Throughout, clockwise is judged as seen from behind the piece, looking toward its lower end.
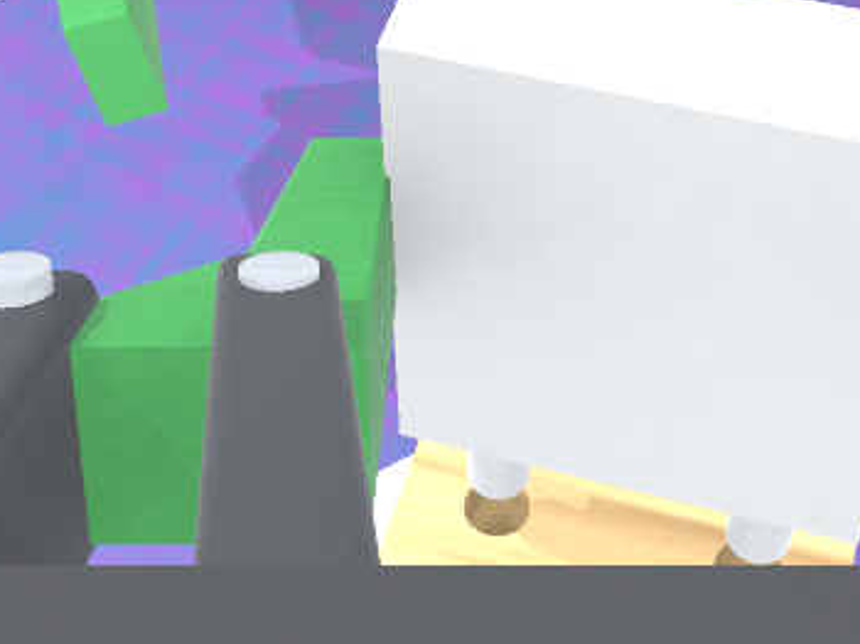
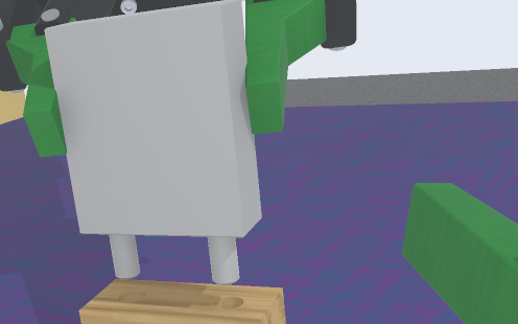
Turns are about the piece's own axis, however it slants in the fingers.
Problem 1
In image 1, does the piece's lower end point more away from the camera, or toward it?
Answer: away
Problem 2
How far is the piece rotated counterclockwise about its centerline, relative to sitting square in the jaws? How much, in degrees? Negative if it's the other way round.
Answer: -16
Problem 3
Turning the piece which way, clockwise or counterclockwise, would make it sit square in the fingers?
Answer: counterclockwise
